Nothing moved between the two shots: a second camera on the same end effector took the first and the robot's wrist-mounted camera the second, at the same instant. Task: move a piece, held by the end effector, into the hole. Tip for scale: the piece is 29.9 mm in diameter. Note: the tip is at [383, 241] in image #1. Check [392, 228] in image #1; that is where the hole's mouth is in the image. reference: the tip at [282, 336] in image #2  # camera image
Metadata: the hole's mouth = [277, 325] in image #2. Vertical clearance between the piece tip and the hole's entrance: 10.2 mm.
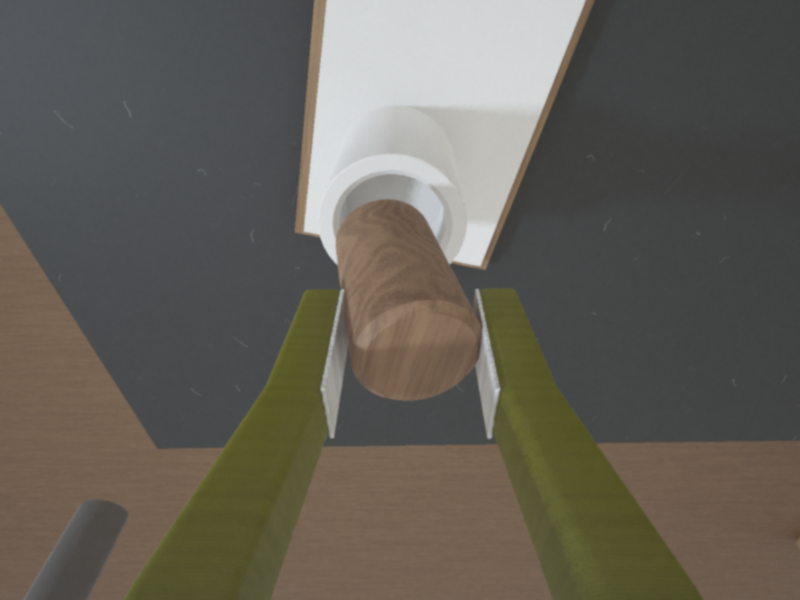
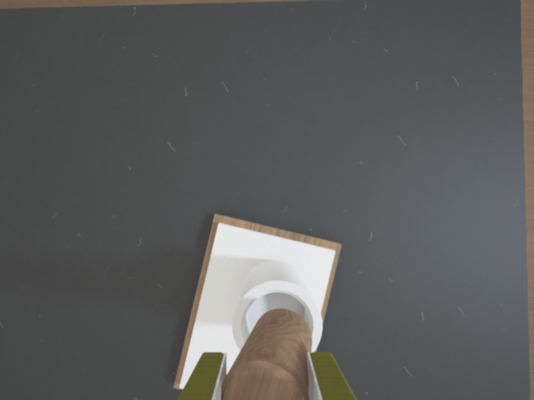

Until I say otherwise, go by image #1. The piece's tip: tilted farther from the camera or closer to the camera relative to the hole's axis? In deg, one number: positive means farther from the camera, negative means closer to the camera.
1
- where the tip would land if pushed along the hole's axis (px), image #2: [281, 327]
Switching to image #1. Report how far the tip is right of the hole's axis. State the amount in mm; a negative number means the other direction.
-3
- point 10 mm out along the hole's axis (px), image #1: [391, 243]
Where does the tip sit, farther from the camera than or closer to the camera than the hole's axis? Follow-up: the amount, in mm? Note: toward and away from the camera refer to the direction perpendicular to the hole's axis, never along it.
1 mm closer
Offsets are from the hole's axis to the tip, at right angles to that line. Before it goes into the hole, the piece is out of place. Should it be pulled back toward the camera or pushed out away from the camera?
Pushed out
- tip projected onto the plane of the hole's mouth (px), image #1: [384, 225]
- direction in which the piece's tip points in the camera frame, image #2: [0.20, 0.00, 0.98]
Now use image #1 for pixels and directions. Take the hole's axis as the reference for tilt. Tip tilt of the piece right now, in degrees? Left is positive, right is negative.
+11°
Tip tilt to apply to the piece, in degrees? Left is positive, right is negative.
-11°
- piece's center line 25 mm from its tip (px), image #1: [397, 287]
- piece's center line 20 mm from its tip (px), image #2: [276, 357]
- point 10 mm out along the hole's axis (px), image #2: [277, 334]
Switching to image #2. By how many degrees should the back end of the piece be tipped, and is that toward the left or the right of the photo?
11°, toward the right.
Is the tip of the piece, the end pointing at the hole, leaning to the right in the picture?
Yes
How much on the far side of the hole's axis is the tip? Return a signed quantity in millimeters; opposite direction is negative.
1
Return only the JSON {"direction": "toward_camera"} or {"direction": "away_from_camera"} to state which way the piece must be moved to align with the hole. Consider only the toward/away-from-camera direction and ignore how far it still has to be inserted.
{"direction": "toward_camera"}
